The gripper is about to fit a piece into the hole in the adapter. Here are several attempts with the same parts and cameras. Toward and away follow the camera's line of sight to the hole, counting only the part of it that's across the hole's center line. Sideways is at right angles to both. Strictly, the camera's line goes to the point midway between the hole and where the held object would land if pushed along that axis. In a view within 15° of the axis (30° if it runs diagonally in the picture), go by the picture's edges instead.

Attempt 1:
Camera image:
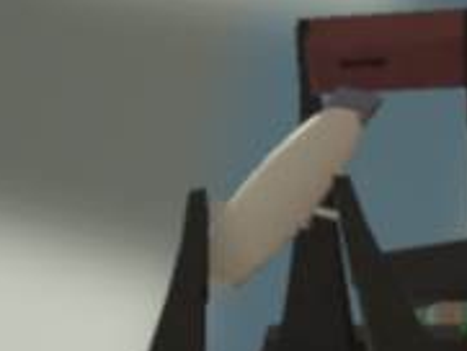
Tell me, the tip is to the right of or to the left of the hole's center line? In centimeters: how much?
0.11 cm right

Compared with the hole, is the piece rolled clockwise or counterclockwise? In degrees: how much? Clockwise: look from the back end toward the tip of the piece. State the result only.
3° clockwise

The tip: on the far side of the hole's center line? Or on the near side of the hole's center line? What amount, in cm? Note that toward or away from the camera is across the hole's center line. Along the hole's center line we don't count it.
0.12 cm to the far side

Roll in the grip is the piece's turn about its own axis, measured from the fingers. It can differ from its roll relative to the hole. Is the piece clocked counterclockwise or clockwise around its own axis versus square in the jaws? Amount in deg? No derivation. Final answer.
4° counterclockwise
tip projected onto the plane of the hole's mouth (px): (366, 67)

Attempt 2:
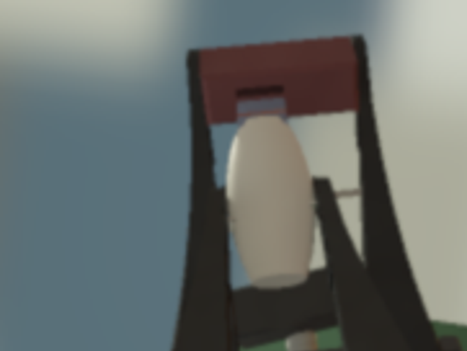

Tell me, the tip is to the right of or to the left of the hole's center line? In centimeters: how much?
0.00 cm

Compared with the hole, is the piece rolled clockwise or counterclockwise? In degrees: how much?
0°

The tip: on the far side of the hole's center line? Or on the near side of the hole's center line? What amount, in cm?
0.00 cm

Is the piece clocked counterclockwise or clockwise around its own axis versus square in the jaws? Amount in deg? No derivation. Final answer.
0°
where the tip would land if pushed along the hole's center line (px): (259, 91)

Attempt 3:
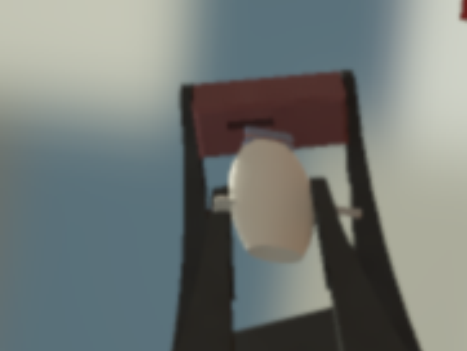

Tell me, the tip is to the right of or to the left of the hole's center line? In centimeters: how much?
0.42 cm right

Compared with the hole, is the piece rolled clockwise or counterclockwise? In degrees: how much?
16° clockwise

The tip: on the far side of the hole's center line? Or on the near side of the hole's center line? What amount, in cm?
0.04 cm to the near side

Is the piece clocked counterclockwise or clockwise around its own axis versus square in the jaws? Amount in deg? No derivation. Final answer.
16° clockwise
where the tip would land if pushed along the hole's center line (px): (267, 121)

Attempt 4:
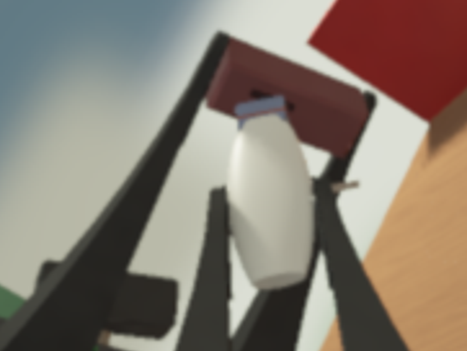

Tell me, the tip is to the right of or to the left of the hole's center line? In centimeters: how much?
0.31 cm left

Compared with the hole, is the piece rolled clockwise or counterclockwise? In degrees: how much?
36° counterclockwise

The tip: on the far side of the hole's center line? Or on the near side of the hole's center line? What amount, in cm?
0.17 cm to the near side

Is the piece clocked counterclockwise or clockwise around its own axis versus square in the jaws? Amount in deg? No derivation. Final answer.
7° counterclockwise
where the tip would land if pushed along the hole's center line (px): (259, 95)

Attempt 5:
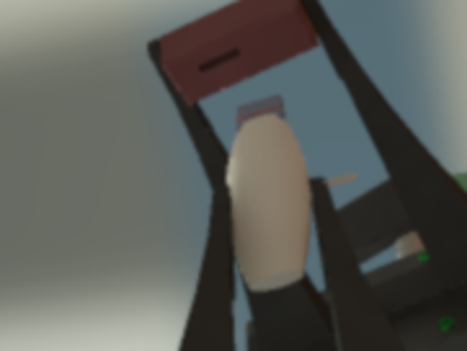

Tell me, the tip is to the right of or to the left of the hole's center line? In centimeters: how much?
0.85 cm right

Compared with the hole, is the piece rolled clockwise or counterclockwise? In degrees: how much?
8° clockwise

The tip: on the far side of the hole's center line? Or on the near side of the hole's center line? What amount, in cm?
0.09 cm to the far side

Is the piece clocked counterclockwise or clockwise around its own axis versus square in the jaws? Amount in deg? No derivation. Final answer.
13° counterclockwise
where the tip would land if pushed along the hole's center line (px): (252, 60)

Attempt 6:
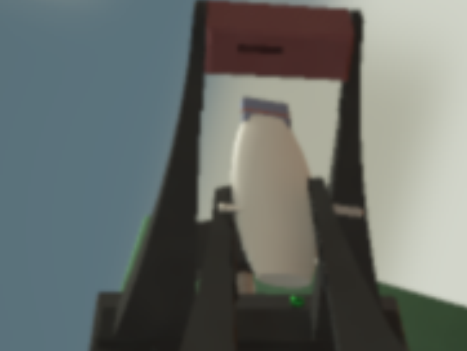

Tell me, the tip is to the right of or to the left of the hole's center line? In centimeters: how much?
0.01 cm right

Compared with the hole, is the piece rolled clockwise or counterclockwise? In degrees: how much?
7° clockwise

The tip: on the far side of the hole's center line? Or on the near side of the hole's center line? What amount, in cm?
0.00 cm

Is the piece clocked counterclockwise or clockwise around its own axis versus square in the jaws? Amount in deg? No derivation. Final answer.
16° clockwise
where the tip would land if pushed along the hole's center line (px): (260, 49)

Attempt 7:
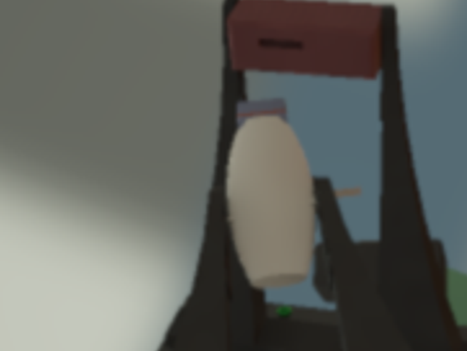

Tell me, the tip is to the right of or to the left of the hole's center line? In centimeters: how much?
0.29 cm right

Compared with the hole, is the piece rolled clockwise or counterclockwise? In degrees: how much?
2° counterclockwise

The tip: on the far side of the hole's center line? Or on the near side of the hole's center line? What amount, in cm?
0.47 cm to the far side

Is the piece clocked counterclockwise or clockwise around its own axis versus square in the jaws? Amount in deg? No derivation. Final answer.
1° counterclockwise
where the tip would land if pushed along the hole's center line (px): (282, 63)

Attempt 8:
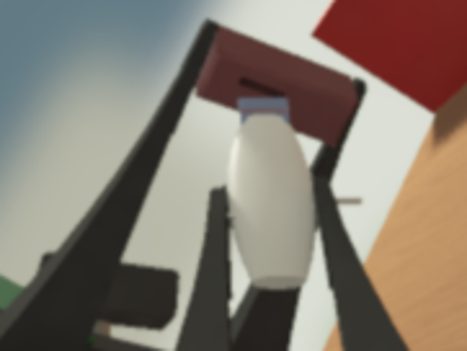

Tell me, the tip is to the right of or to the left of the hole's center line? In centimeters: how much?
0.00 cm

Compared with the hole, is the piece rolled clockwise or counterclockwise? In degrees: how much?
22° counterclockwise

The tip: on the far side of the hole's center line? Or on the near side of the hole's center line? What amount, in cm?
0.01 cm to the near side

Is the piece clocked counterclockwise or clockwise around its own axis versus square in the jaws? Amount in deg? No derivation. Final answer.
7° clockwise
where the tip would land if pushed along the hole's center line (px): (261, 88)
